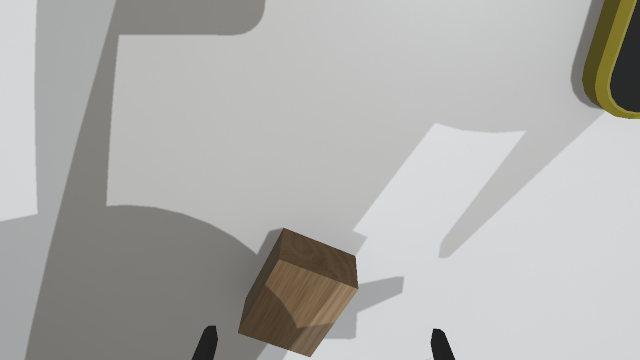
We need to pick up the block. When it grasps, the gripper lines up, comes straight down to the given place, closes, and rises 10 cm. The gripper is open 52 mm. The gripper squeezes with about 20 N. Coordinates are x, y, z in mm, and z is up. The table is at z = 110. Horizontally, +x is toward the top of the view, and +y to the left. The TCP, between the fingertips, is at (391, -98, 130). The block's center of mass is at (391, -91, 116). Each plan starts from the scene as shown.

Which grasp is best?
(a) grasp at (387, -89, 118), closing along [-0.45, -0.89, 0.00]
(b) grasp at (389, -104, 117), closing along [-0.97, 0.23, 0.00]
(a)

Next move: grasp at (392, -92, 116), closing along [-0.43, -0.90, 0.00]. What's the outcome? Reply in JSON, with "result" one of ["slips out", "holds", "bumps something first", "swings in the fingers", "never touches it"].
{"result": "holds"}

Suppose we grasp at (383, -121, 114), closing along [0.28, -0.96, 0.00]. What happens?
A finger hits the block on the way in.

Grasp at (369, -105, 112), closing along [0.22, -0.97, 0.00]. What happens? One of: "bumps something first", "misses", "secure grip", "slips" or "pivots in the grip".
misses

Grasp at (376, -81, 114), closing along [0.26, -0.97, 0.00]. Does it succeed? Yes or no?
No

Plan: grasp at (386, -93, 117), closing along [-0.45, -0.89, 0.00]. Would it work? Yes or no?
Yes

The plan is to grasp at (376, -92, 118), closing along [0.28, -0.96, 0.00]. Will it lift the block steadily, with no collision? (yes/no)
no

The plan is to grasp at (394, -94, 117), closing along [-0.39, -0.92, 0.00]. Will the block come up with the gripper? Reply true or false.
true

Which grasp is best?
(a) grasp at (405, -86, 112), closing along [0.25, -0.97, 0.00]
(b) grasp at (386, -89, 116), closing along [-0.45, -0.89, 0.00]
(b)
